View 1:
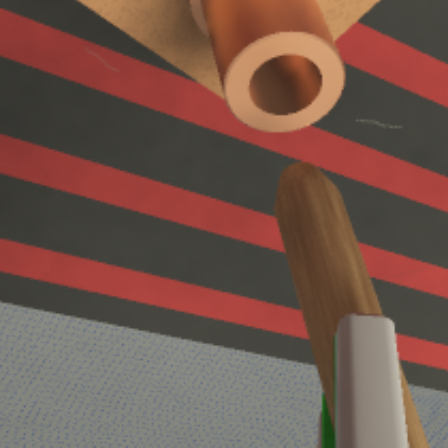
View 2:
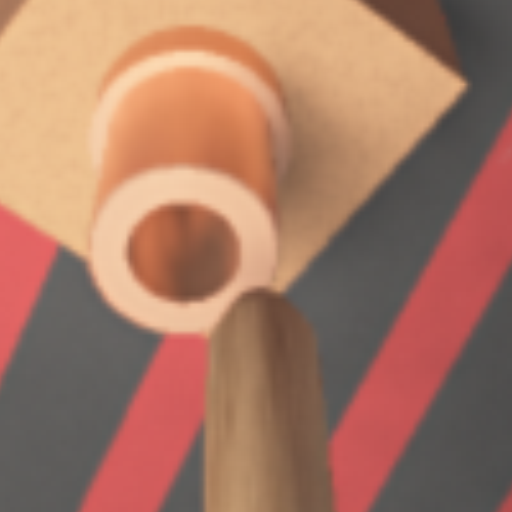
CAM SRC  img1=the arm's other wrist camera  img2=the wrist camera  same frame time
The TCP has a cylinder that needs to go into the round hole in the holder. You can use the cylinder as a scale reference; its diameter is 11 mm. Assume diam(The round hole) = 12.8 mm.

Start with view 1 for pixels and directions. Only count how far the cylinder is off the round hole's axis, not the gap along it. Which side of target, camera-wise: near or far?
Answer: Far.
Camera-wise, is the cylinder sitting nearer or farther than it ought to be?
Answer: farther
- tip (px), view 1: x=299, y=177
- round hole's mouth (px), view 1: x=285, y=85
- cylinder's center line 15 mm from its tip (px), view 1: x=319, y=241
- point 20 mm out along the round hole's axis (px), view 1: x=311, y=160
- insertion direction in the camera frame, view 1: [-0.28, -0.65, 0.70]
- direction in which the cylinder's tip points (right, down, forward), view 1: [-0.28, -0.66, 0.70]
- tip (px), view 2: x=260, y=316
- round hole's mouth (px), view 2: x=184, y=253
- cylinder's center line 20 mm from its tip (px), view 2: x=266, y=426
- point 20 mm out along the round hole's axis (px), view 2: x=178, y=348
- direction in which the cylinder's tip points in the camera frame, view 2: [-0.08, -0.46, 0.88]
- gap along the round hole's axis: 14.7 mm
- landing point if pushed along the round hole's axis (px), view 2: x=258, y=249
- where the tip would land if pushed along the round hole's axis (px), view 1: x=282, y=123
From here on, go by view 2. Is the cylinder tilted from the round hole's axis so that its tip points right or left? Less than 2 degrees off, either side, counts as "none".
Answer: none
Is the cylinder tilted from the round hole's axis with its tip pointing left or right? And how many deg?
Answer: 1 degree left
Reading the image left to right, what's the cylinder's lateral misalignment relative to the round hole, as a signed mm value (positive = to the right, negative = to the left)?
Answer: +8.2 mm
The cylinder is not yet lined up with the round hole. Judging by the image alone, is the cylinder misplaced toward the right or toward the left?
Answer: Toward the right
